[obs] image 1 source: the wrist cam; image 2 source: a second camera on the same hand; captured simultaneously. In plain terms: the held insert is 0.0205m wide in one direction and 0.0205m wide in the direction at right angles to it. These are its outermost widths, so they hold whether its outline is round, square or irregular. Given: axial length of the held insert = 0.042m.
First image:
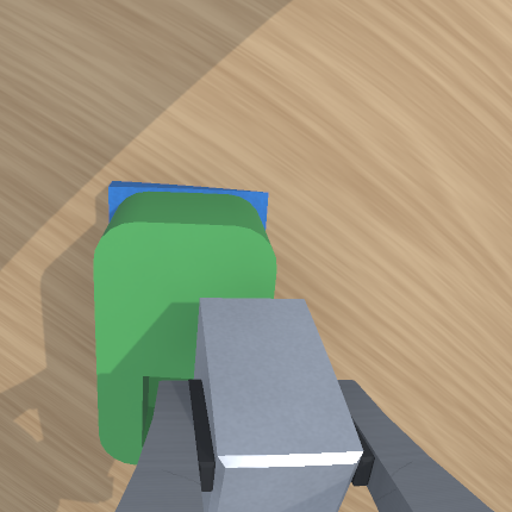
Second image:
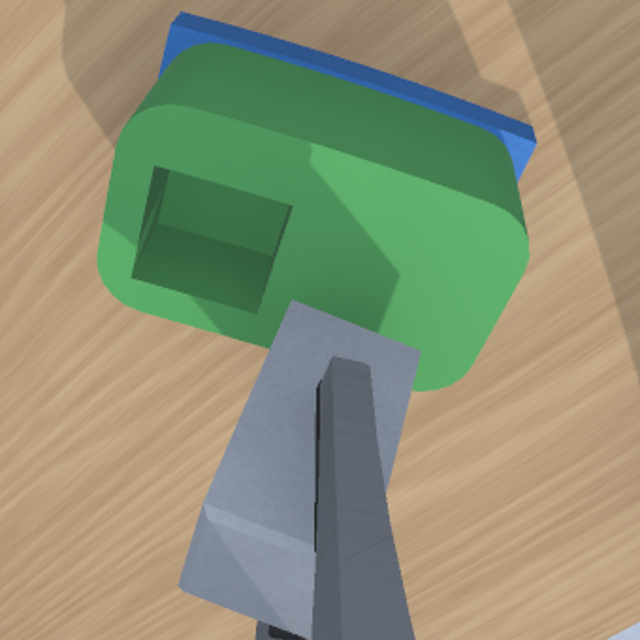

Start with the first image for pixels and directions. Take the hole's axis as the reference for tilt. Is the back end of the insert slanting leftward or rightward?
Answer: It slants rightward.
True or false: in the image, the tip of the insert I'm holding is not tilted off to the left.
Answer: False
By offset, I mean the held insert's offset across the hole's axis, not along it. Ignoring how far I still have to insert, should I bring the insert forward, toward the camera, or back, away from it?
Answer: I should bring it back.
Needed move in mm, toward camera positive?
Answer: -24 mm
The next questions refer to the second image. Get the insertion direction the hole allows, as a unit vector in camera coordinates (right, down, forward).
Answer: [0.09, -0.71, 0.70]
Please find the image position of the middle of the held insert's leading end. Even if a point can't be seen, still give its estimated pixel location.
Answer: (338, 366)
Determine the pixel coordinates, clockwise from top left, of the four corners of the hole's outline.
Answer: (154, 165), (293, 205), (257, 314), (131, 278)
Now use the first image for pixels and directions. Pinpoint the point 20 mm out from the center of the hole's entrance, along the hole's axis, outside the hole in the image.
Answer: (183, 473)
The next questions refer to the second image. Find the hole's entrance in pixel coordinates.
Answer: (207, 242)
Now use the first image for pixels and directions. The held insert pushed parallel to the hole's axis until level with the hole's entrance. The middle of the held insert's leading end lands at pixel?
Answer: (244, 324)
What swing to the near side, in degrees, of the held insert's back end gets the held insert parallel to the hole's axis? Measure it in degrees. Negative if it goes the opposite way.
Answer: 8
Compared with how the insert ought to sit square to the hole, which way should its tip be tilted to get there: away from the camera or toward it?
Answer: Away from the camera
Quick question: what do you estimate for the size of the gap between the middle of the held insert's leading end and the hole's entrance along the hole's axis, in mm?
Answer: 6
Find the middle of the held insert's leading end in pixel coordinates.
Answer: (246, 338)
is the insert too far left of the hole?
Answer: no
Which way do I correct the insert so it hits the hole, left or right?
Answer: left
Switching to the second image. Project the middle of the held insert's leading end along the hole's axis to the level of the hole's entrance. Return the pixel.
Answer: (341, 342)
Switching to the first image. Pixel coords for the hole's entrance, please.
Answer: (186, 416)
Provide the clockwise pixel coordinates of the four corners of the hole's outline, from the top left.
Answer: (143, 376), (235, 381), (226, 452), (141, 447)
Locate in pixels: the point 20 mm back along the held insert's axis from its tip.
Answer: (261, 406)
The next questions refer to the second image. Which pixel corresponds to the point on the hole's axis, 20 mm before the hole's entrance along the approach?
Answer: (178, 321)
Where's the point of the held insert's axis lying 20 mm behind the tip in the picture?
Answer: (306, 459)
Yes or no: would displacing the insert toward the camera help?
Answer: Yes
